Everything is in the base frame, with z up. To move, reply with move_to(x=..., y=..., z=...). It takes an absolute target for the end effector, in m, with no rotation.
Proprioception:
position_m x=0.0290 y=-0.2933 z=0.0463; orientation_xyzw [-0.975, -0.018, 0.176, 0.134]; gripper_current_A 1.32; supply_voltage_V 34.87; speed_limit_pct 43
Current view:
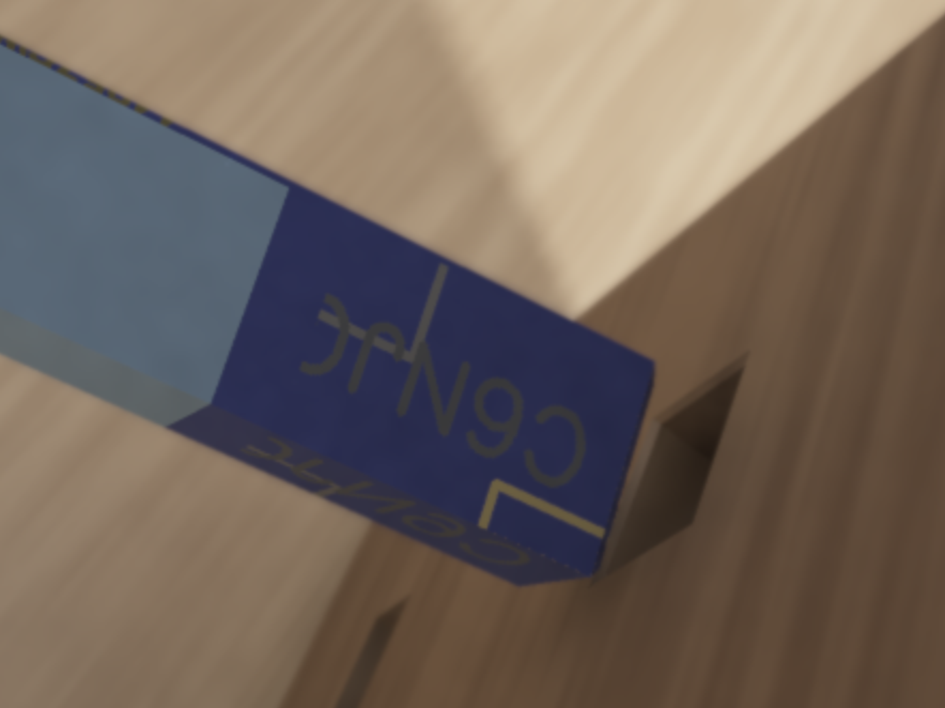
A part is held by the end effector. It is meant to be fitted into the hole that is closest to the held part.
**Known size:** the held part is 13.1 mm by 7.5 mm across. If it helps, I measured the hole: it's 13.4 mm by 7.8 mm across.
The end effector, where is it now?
x=0.0290 y=-0.2933 z=0.0463
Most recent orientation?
[-0.975, -0.018, 0.176, 0.134]
